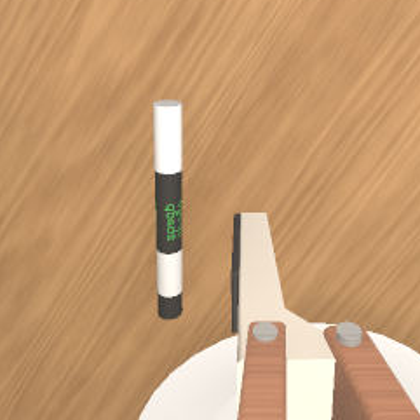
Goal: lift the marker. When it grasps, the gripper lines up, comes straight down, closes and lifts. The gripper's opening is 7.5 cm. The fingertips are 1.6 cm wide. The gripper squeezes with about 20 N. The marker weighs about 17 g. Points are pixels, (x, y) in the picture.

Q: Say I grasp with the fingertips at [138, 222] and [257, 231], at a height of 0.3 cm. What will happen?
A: It's held firmly, and lifts cleanly.
